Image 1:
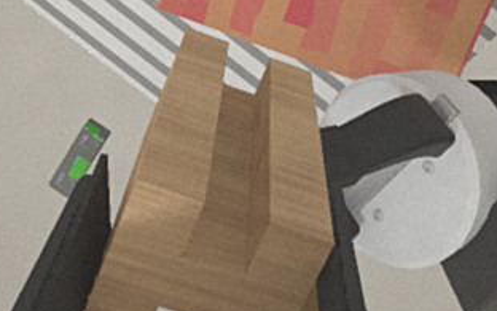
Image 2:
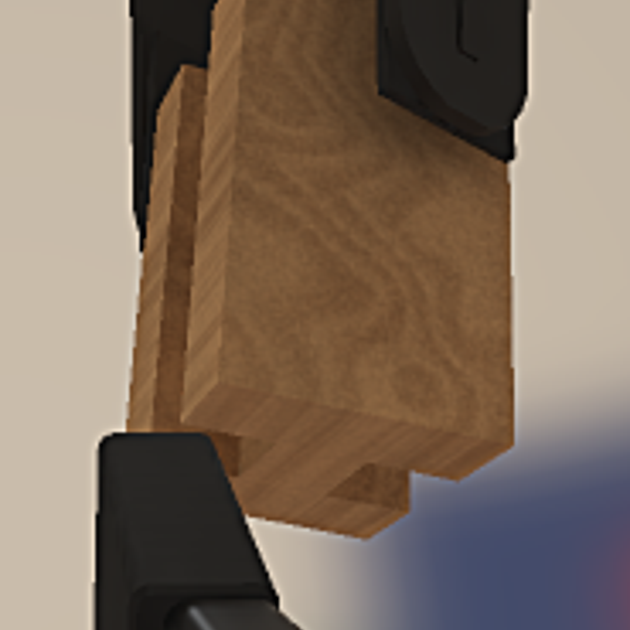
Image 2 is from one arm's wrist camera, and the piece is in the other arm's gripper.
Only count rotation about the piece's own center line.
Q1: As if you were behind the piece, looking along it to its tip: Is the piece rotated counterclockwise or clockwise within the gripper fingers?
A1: clockwise
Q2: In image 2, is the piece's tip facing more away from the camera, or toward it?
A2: toward
